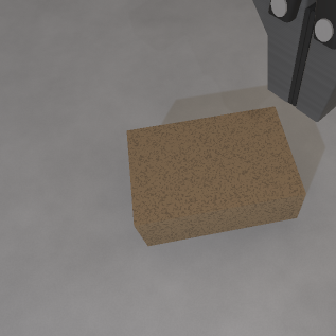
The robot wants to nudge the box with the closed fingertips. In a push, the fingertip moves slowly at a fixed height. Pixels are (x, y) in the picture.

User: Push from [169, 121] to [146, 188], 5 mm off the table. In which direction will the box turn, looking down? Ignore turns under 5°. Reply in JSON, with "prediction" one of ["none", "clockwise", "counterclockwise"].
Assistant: {"prediction": "counterclockwise"}

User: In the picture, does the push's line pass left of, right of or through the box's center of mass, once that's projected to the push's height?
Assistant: Left of it

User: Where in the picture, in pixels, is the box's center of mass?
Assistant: [212, 174]

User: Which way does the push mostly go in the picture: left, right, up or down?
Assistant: down
